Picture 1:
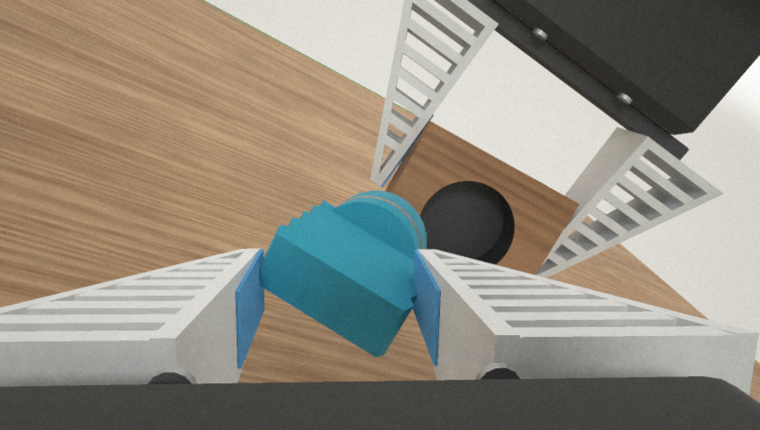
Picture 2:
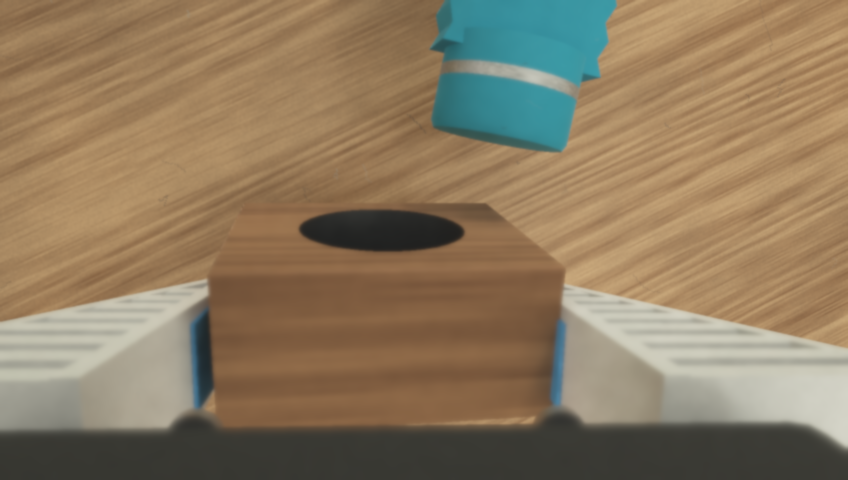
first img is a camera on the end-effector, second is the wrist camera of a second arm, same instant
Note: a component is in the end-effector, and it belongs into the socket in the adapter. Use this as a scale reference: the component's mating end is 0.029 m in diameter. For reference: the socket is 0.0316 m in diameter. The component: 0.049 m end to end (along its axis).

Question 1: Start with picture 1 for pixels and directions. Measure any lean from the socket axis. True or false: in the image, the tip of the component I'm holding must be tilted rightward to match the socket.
False

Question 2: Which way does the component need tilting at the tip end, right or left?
Left

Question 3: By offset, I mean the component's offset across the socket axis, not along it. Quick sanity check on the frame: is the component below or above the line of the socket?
Above

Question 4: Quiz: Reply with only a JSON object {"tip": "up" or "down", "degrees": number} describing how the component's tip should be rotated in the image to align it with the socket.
{"tip": "down", "degrees": 2}
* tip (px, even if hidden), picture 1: (378, 237)
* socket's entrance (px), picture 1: (466, 228)
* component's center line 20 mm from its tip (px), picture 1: (361, 257)
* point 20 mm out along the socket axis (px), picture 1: (477, 244)
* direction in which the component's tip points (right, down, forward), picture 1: [0.22, -0.21, 0.95]
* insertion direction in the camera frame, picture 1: [0.00, -0.19, 0.98]
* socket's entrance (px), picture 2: (382, 227)
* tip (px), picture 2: (496, 139)
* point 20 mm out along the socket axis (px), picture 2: (384, 121)
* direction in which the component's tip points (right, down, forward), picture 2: [-0.20, 0.97, 0.11]
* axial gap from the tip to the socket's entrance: 1.58 cm
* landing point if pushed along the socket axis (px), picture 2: (491, 212)
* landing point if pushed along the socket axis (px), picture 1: (378, 226)
